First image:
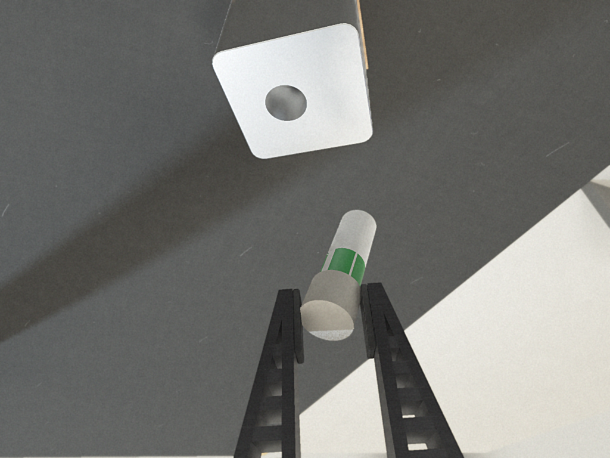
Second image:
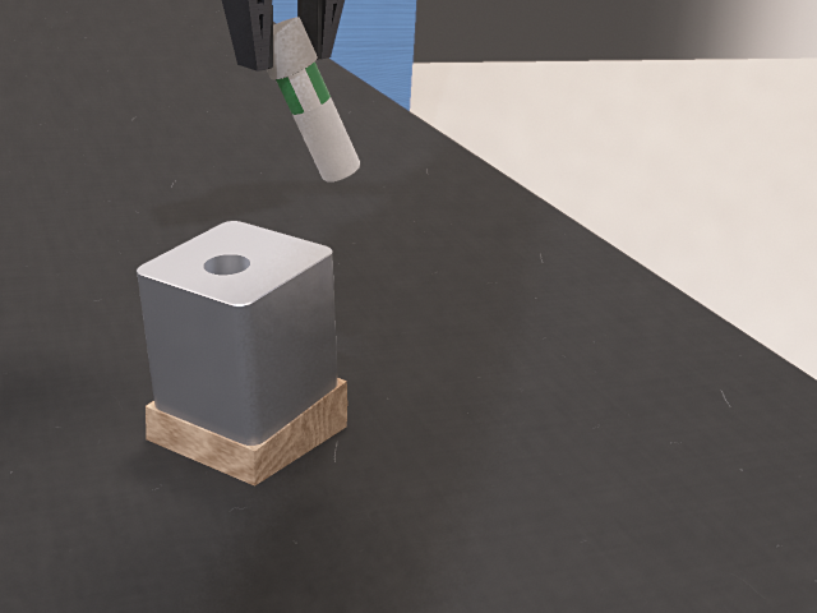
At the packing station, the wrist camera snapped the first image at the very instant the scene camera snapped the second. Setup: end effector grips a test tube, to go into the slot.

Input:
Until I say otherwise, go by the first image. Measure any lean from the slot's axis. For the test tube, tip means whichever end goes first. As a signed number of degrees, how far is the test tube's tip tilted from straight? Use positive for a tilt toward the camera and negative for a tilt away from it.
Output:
-16.6°
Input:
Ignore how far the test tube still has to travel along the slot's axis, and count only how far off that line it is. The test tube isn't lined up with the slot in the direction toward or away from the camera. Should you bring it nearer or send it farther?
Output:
Nearer
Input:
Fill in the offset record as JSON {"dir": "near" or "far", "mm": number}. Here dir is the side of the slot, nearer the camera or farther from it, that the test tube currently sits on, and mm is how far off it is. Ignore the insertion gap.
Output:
{"dir": "far", "mm": 27.2}
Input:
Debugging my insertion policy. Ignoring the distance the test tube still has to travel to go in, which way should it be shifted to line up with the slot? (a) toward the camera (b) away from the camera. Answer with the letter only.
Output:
a
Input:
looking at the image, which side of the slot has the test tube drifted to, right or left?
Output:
right
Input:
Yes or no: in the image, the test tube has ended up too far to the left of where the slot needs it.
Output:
No
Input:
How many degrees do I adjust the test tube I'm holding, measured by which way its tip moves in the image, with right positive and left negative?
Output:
-14.6°
